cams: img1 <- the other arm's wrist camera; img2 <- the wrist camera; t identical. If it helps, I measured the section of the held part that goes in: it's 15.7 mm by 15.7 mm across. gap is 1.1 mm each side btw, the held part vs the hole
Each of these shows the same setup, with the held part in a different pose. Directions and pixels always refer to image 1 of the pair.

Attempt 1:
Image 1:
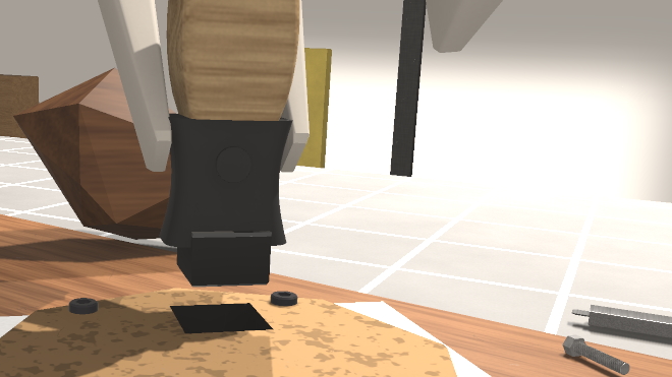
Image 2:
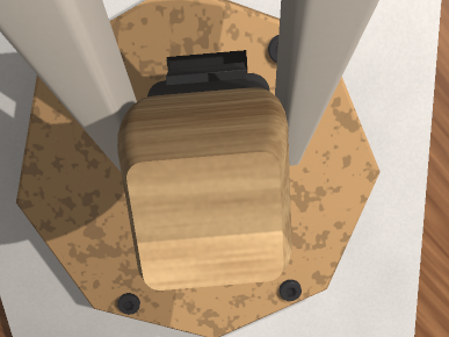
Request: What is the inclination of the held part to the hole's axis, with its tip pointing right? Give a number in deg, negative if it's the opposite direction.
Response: 0

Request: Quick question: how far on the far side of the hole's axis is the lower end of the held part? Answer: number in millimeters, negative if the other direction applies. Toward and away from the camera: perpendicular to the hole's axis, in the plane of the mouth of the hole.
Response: 0.0

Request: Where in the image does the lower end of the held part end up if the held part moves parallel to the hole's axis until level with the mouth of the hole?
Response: (219, 317)

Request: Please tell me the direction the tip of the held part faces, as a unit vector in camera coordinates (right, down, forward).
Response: [-0.04, 0.98, 0.19]

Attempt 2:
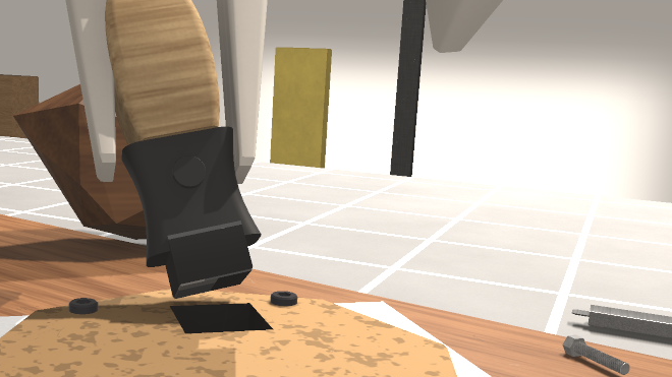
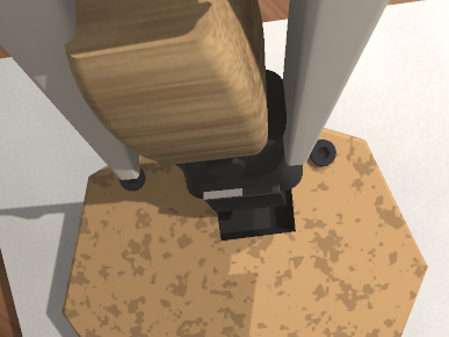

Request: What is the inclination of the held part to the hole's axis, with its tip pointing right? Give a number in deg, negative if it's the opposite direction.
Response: 16

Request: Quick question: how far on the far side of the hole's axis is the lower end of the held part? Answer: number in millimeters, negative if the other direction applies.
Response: 5.9

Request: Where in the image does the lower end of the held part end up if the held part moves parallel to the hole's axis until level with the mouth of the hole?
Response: (211, 308)

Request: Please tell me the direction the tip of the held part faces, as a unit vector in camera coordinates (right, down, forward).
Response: [0.25, 0.94, -0.23]

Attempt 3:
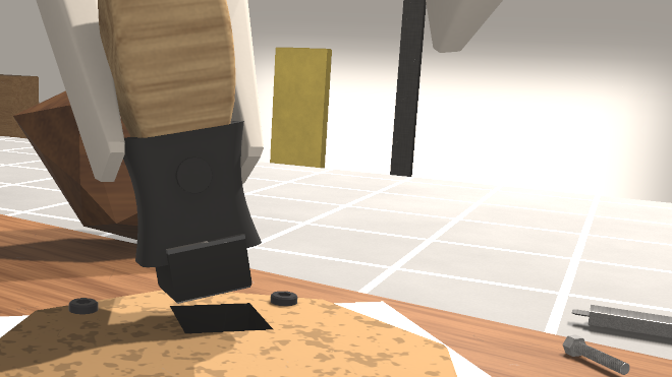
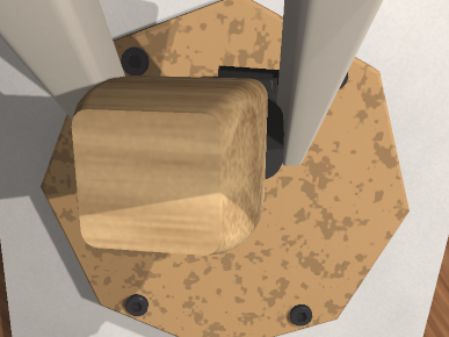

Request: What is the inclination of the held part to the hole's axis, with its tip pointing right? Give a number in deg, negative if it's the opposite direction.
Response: 11

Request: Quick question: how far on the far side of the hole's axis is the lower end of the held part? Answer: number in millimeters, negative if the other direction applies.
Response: -0.8

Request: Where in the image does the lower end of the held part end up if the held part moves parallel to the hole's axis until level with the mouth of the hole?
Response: (203, 318)

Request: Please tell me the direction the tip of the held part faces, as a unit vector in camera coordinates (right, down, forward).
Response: [0.15, 0.98, 0.16]

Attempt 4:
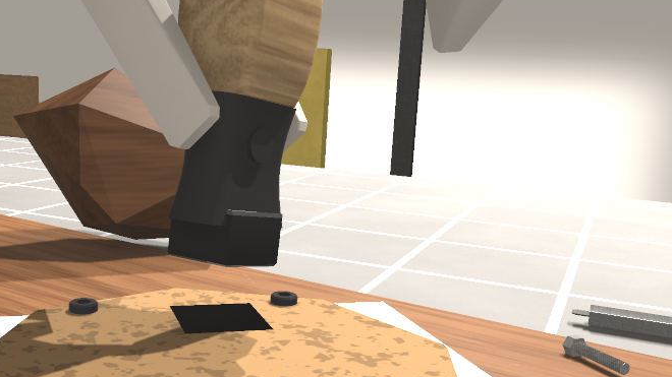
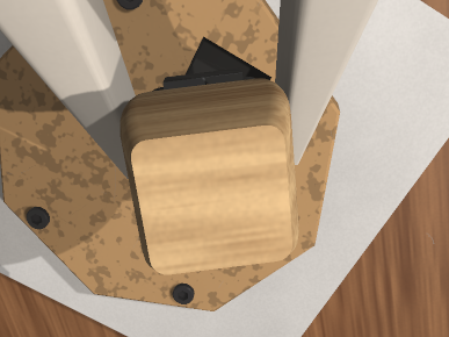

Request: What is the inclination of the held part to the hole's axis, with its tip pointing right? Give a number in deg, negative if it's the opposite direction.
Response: -4

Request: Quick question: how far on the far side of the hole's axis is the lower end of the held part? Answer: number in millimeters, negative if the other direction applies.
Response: -1.9

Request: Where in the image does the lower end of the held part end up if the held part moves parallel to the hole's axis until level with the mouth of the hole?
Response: (219, 320)

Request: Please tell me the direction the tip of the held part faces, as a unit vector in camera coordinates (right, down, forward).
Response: [-0.12, 0.99, 0.04]

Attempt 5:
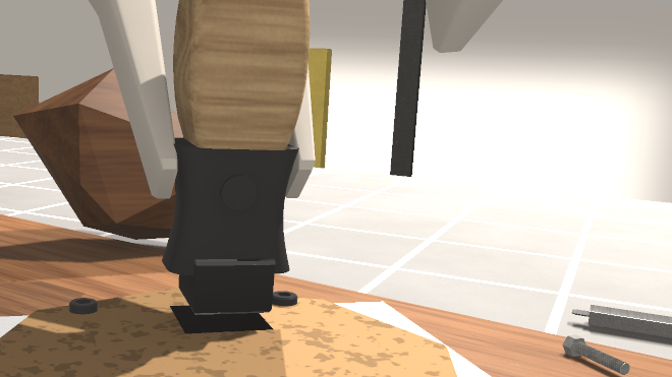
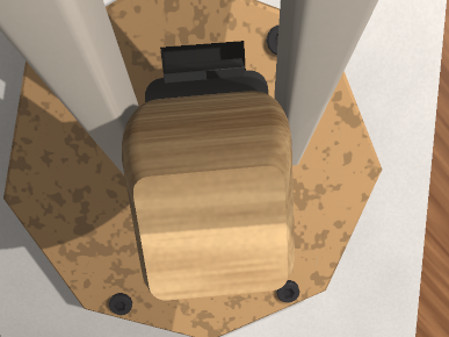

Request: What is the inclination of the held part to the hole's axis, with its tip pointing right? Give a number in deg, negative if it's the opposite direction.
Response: -1

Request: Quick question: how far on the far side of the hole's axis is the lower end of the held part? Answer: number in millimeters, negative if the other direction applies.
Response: -1.6

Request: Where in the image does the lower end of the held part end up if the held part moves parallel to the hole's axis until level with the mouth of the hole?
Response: (222, 319)

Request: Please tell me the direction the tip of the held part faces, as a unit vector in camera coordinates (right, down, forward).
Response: [-0.06, 0.97, 0.22]

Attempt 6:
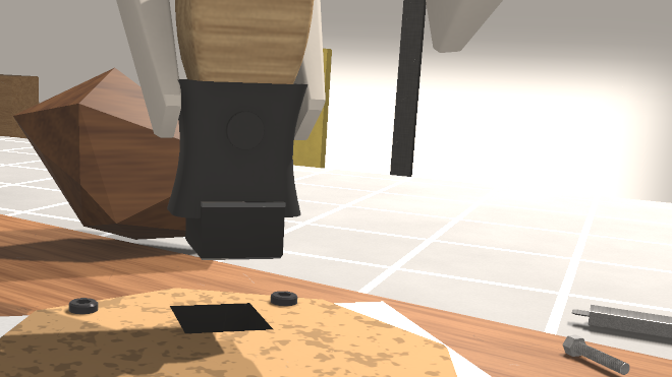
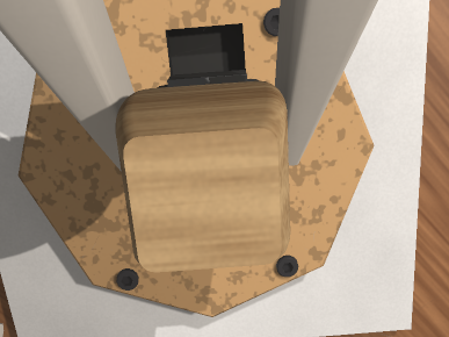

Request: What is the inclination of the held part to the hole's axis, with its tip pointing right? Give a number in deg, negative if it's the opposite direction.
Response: 0

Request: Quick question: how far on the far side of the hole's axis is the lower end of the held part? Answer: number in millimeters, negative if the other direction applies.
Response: -6.9

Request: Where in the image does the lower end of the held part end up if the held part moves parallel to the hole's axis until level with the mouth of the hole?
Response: (229, 328)

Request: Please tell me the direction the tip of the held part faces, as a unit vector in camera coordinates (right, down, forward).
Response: [-0.04, 0.98, 0.18]
